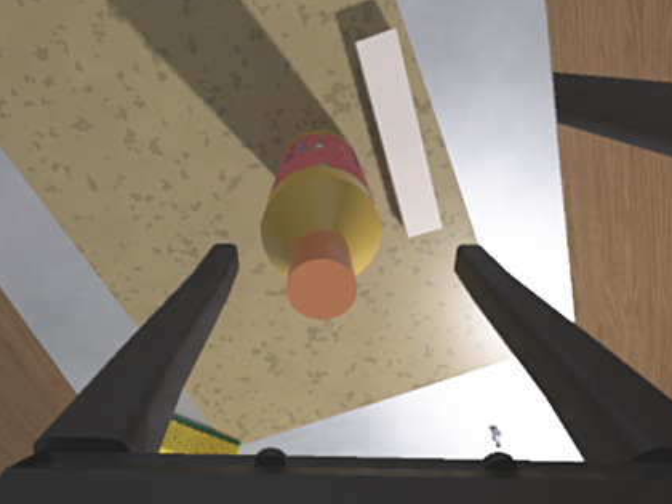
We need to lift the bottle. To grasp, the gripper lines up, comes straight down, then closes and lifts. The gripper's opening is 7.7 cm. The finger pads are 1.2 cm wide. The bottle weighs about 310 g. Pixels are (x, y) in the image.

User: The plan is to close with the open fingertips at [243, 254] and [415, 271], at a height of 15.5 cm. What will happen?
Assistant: It's held firmly, and lifts cleanly.
